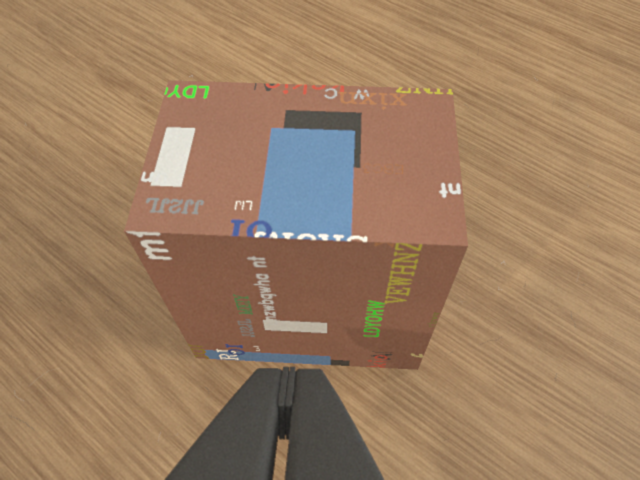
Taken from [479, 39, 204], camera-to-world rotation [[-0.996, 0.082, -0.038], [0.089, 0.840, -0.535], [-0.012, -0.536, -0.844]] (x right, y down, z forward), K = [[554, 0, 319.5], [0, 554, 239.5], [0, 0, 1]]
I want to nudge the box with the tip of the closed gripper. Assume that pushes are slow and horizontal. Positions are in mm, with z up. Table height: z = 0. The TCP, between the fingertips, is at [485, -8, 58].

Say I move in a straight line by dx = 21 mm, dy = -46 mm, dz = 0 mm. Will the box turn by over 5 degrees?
Yes

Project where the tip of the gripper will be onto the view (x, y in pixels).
[212, 242]

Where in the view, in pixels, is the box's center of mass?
[307, 241]

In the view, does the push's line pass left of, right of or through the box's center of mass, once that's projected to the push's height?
Left of it

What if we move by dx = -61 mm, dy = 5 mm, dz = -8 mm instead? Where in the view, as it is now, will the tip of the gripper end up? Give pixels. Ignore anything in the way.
[510, 389]

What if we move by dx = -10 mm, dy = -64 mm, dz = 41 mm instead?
[303, 96]

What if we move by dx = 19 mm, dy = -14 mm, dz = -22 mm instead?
[230, 366]

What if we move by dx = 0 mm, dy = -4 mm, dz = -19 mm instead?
[292, 389]

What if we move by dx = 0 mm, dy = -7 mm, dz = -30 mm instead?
[293, 389]
